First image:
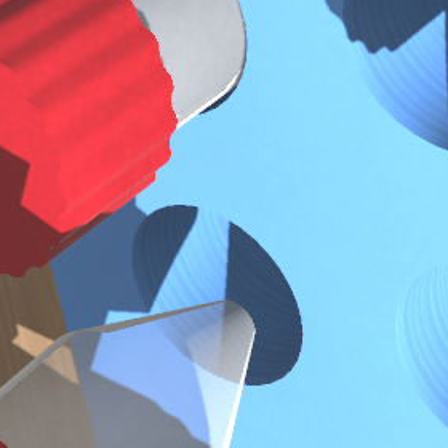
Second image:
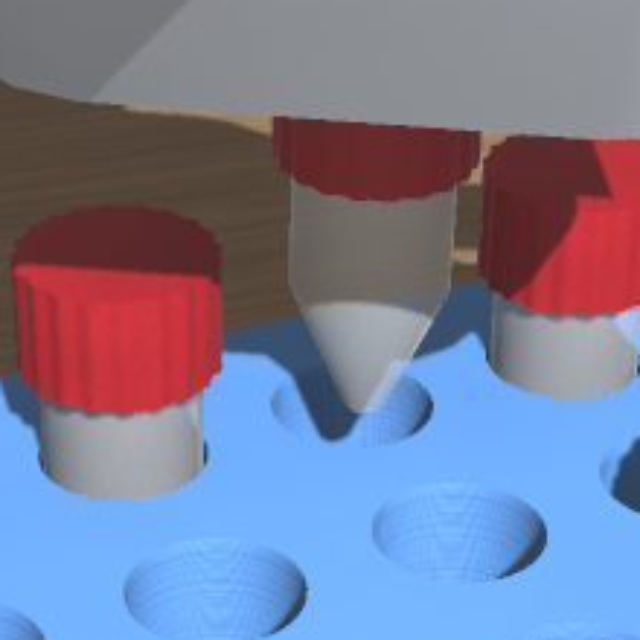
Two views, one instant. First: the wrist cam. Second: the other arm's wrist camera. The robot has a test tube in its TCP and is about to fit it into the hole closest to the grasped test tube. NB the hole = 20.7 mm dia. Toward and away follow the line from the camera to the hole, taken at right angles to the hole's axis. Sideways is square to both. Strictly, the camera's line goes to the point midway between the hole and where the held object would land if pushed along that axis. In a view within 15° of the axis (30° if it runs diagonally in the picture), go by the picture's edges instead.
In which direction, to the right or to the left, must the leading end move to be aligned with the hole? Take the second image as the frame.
Left
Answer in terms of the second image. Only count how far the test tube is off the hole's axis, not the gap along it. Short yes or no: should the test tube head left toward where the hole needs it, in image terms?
Yes
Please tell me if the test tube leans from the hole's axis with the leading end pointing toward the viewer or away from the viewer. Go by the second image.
Away
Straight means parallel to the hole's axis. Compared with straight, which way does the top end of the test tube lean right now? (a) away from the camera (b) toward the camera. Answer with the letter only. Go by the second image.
b
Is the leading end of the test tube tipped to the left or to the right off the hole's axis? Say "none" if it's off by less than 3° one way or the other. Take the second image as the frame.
none
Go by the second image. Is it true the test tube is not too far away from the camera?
Yes
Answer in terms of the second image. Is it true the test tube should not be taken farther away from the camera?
No
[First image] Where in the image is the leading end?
(233, 321)
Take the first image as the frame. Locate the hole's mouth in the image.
(213, 296)
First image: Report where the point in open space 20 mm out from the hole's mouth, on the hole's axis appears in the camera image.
(88, 406)
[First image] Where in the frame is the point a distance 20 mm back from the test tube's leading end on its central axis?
(112, 440)
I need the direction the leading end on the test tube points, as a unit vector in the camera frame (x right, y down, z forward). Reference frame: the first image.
[0.65, -0.38, 0.65]
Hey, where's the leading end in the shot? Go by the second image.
(364, 402)
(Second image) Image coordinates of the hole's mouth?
(352, 404)
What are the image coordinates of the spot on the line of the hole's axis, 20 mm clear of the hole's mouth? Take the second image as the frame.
(356, 265)
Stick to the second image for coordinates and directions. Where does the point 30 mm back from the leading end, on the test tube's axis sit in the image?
(373, 190)
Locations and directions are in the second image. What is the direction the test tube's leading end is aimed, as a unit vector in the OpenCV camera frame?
[-0.05, 0.83, 0.56]
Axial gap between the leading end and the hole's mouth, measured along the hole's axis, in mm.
3 mm
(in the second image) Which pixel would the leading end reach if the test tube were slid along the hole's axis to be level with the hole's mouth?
(363, 420)
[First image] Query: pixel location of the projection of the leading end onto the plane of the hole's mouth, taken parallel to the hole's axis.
(248, 307)
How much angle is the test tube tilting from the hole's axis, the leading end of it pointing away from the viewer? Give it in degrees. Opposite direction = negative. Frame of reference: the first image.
1
